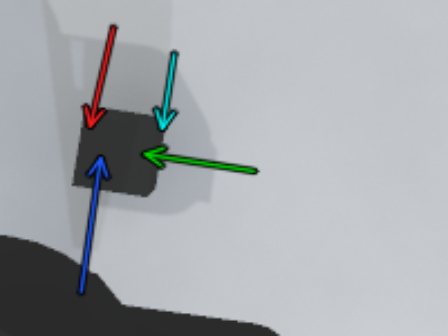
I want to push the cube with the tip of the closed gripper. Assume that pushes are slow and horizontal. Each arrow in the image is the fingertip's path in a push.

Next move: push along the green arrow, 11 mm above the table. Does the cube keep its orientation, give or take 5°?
Yes.

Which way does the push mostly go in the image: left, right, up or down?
left

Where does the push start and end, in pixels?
From (255, 171) to (145, 154)
